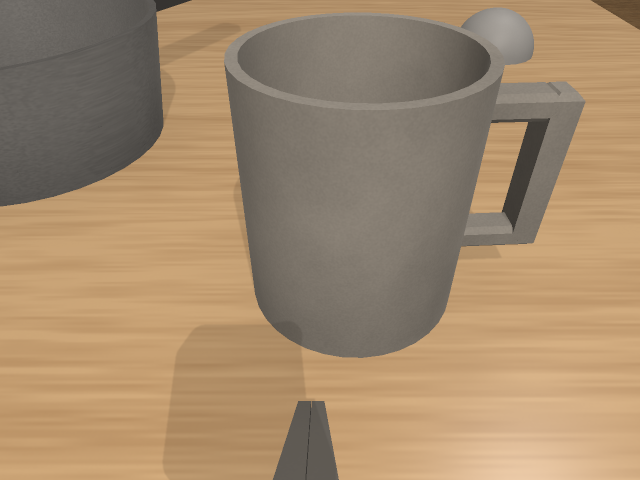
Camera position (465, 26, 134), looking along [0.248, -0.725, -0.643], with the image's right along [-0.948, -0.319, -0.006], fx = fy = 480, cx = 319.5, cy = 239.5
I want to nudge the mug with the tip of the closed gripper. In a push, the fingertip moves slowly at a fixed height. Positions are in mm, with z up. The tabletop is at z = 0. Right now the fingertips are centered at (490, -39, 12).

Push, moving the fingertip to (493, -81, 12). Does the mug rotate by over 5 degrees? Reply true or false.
false
